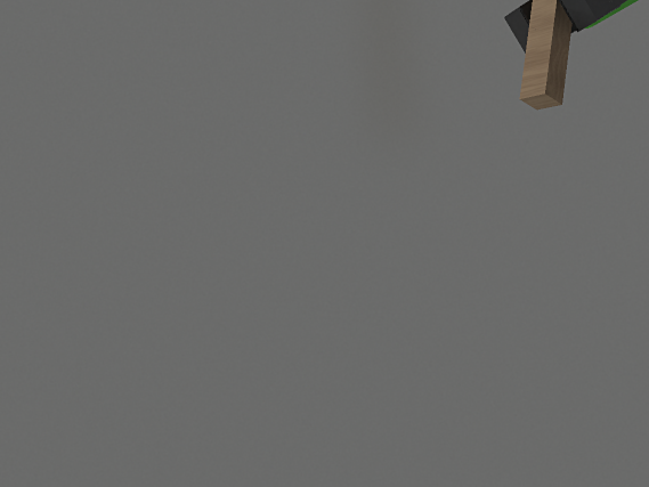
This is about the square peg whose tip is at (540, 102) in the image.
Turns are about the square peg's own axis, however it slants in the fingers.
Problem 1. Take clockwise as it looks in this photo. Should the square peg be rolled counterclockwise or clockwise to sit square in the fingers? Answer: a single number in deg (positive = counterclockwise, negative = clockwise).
16.1
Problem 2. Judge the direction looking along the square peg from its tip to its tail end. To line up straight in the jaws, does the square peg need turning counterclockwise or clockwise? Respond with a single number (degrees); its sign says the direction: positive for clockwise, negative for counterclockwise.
-16.1
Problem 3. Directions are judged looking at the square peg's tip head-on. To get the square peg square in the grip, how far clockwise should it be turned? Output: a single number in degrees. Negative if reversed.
-16.1
